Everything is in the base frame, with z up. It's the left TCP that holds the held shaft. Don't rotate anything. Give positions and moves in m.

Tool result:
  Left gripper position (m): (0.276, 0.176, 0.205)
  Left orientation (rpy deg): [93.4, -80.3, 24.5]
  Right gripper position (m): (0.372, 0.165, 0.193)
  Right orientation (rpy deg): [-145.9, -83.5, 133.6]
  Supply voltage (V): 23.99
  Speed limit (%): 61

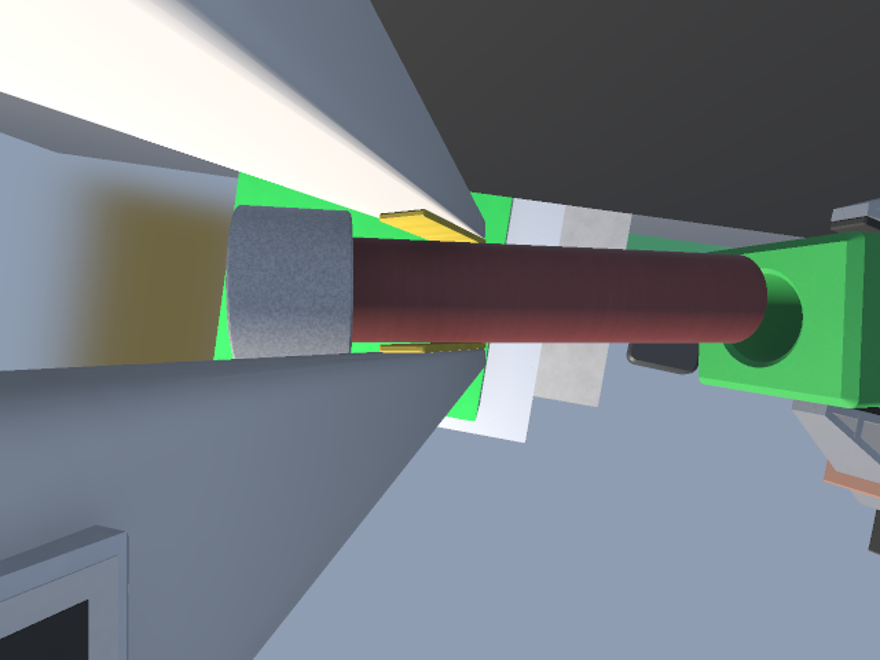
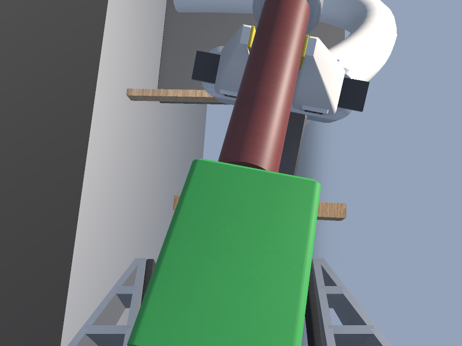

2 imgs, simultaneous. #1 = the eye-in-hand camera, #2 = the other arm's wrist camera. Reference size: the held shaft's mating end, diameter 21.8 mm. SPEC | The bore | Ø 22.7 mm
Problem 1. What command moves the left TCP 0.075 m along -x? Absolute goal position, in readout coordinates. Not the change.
(0.201, 0.176, 0.205)
